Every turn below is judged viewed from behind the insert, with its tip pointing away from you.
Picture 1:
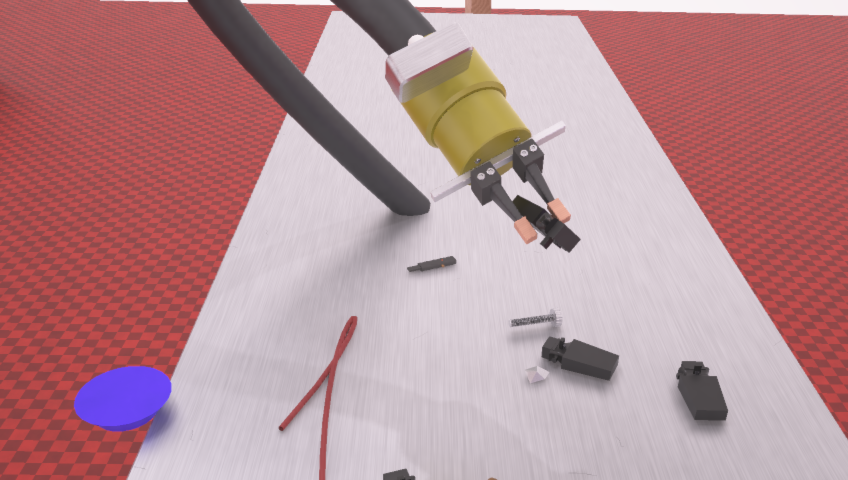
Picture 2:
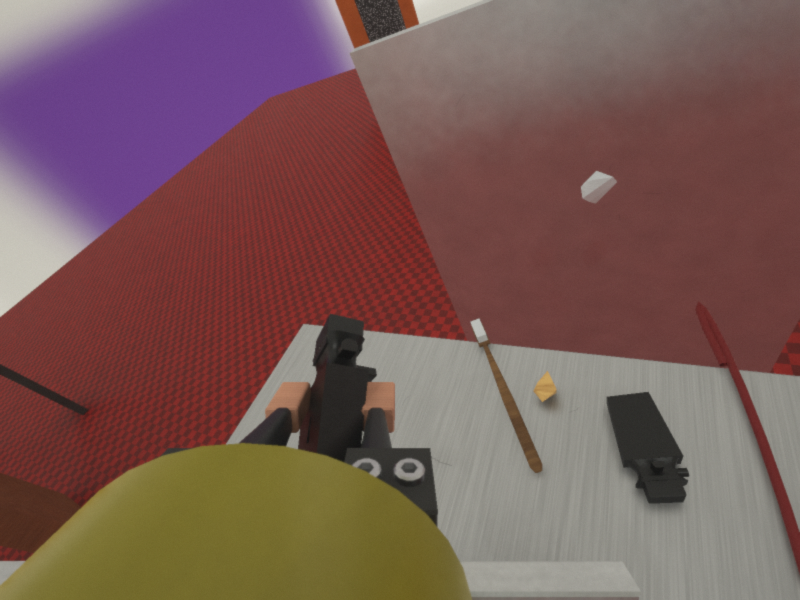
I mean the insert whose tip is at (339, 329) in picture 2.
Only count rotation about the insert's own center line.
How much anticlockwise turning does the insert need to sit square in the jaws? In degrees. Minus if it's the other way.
24

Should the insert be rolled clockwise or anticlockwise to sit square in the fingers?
anticlockwise
